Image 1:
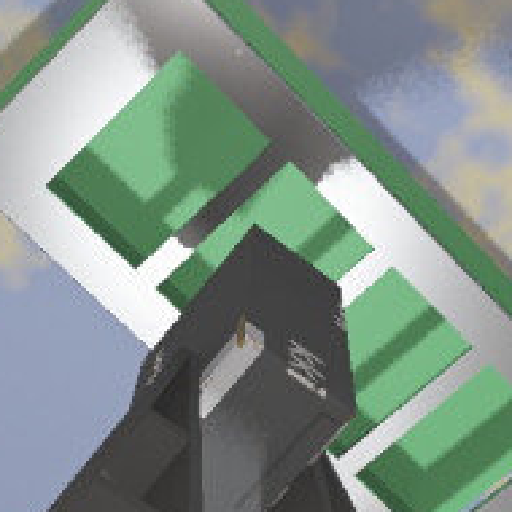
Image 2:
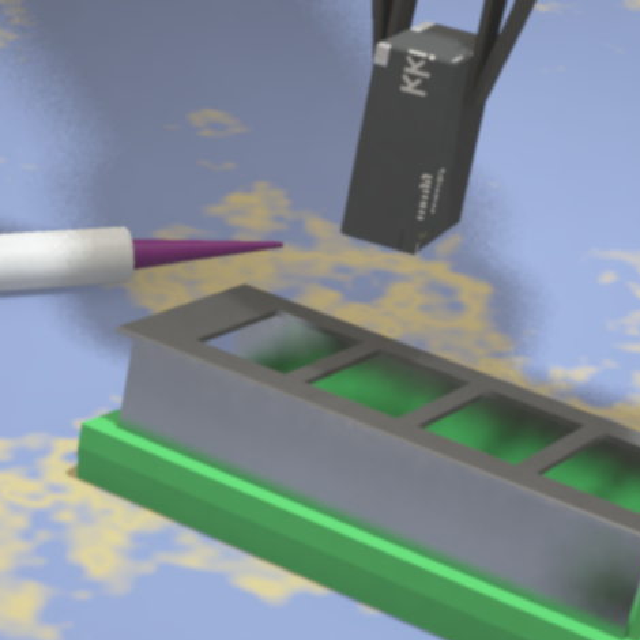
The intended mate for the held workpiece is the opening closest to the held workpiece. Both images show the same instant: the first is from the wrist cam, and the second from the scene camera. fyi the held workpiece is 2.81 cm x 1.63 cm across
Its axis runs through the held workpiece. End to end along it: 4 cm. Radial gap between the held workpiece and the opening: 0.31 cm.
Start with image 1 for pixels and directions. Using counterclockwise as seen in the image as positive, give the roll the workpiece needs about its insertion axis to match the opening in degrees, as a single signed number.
-8.5
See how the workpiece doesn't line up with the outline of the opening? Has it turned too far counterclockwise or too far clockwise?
counterclockwise
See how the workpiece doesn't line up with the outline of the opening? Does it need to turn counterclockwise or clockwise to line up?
clockwise
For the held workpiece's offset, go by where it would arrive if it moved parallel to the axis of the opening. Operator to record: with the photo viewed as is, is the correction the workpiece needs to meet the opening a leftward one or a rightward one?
Rightward
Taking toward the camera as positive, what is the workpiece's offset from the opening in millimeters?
3.3 mm
